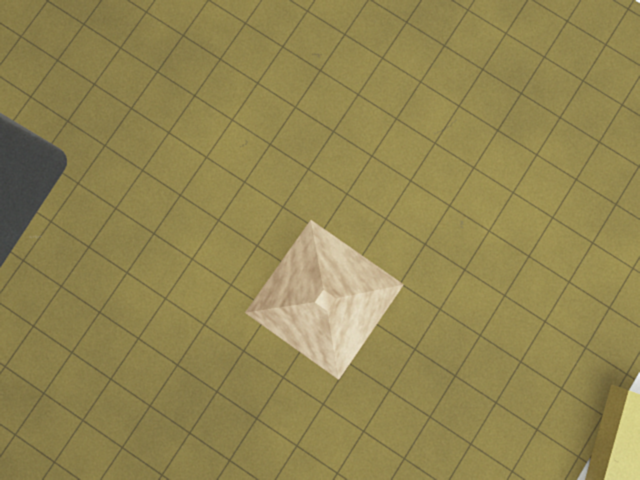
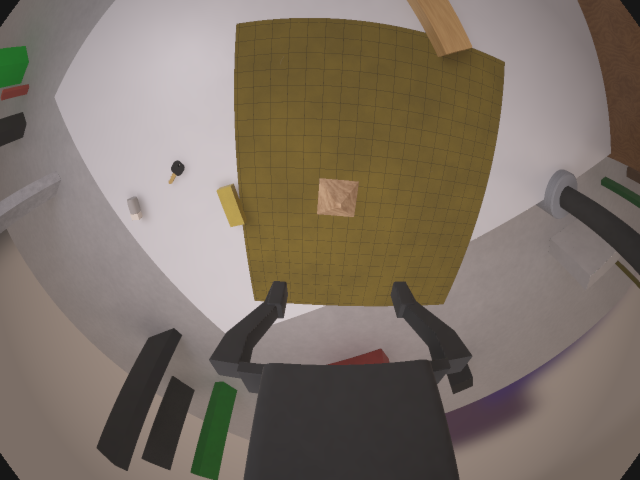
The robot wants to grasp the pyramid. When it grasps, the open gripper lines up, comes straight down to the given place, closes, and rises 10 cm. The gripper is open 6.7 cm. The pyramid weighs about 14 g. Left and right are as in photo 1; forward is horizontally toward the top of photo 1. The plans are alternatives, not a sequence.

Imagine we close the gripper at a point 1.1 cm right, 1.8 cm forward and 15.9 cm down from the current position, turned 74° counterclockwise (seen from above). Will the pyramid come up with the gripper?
No

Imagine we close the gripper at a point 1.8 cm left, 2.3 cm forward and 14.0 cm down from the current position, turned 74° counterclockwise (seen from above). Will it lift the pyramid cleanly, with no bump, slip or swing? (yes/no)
no
